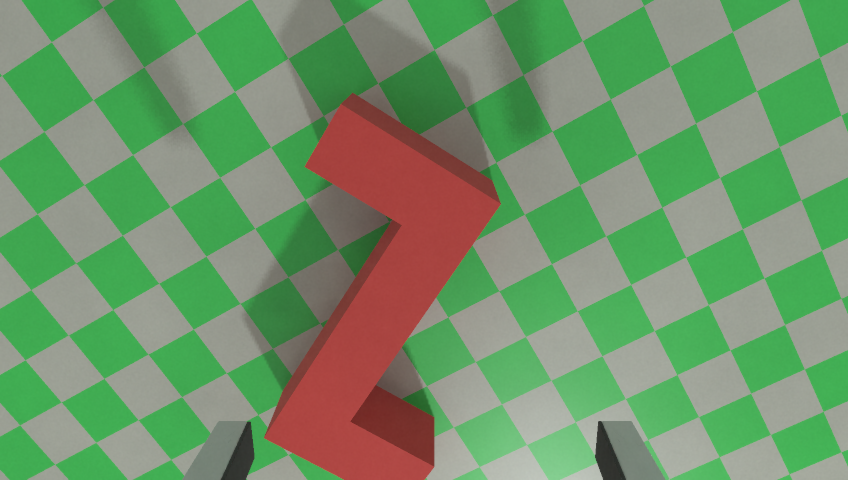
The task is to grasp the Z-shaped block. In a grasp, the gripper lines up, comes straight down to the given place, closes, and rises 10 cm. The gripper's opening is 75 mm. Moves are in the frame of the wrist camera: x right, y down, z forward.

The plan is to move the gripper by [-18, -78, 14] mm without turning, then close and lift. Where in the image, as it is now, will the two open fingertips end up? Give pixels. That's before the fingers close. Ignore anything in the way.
[194, 99] and [506, 96]

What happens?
It slips out as the fingers close.
